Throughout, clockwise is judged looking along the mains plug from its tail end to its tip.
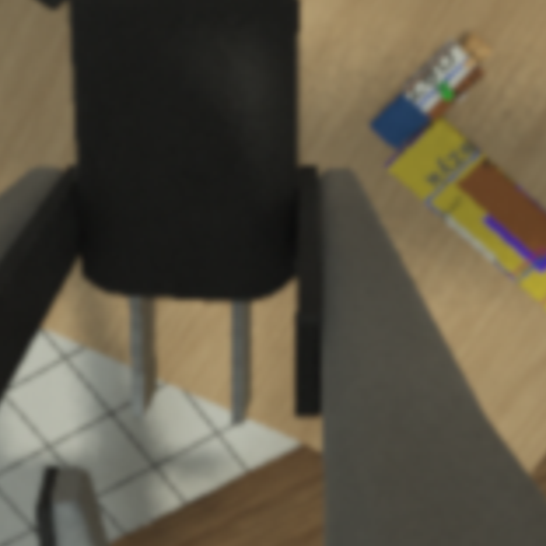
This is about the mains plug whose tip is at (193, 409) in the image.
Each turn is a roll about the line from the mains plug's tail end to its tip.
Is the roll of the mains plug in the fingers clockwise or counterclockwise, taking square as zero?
Clockwise
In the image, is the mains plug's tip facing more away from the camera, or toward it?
Away
